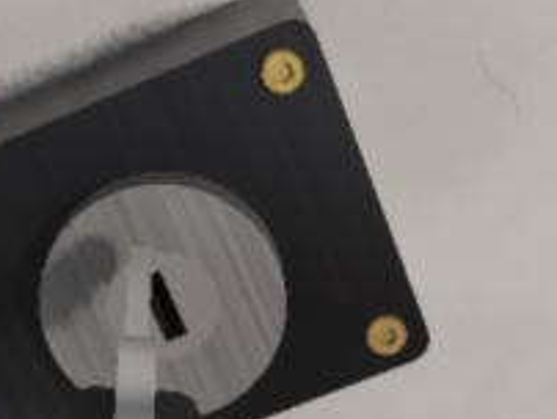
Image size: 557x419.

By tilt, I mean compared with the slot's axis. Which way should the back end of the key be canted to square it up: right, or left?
It should be canted left.
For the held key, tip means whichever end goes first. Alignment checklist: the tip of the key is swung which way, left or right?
left
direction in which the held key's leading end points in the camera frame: [-0.03, -0.57, 0.82]
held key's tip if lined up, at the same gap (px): [159, 328]
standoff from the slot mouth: 0.89 cm
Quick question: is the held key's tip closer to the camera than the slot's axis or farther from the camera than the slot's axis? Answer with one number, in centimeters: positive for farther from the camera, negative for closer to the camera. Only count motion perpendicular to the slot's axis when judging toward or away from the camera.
-0.73
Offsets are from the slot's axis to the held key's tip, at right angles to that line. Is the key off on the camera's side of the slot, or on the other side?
the camera's side
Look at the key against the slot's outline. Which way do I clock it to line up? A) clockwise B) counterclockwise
B
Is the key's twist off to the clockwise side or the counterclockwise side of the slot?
clockwise
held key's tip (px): [138, 266]
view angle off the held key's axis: 28°
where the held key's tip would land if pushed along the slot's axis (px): [142, 246]
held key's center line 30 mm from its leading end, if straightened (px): [122, 349]
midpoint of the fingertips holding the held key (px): [134, 402]
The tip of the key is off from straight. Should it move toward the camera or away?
away
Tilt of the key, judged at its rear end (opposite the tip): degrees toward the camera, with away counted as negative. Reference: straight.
-11°
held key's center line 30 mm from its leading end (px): [133, 404]
